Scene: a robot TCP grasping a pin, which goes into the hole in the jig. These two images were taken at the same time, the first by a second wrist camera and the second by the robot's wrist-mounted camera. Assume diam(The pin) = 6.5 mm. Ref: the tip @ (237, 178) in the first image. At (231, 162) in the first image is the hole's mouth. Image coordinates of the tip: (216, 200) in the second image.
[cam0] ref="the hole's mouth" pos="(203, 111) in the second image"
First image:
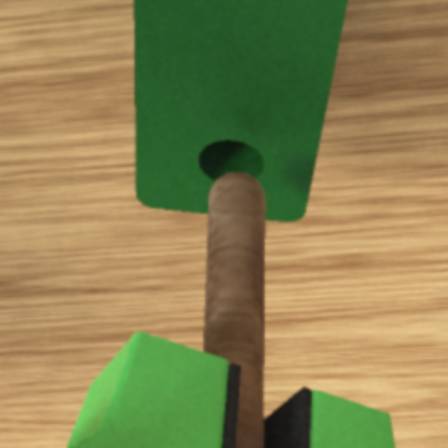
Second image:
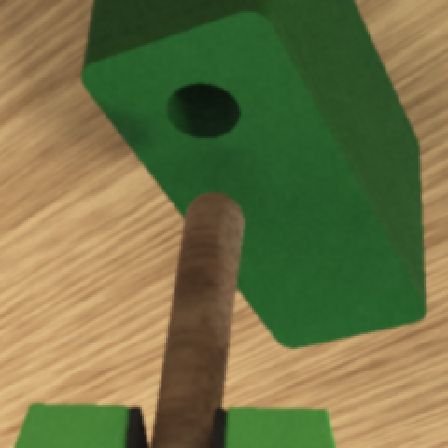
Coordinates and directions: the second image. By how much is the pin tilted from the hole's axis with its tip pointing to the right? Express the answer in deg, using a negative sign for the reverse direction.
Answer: 2.5

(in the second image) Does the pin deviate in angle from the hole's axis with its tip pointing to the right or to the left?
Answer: Right
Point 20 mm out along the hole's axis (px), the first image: (220, 296)

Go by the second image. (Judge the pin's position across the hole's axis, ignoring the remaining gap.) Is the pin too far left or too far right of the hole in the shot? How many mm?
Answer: Right, 2.3 mm
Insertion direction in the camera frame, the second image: [0.04, -0.86, 0.50]

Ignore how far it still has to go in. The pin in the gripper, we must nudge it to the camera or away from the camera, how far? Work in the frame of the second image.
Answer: To the camera, 5.6 mm.

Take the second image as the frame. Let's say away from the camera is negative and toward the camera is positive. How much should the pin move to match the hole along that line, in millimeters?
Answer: +5.6 mm
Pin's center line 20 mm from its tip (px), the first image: (234, 326)
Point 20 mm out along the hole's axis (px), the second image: (190, 255)
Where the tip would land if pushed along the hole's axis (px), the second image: (220, 149)
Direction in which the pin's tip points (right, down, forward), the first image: [-0.02, -0.88, 0.48]
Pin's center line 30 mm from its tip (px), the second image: (185, 435)
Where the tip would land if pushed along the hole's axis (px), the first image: (241, 129)
